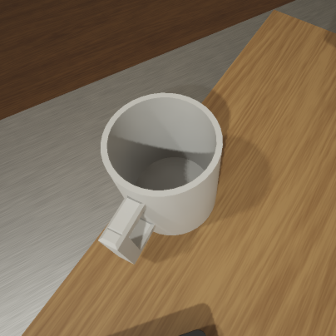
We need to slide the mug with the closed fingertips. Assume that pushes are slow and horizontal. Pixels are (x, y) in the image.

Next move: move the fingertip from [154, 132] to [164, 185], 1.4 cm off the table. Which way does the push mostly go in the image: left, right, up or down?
down

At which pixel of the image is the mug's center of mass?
[165, 182]

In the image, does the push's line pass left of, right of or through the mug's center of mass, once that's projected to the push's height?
Through it

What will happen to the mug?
It slides along with almost no turn.
